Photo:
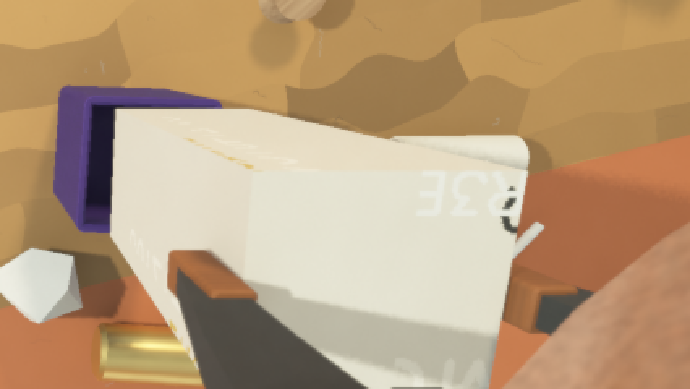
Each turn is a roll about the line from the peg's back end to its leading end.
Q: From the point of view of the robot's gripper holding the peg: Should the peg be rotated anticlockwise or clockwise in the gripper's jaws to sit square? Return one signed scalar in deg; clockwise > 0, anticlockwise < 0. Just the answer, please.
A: 0
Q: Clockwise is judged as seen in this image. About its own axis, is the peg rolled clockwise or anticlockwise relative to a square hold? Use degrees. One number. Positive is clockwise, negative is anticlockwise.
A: 0
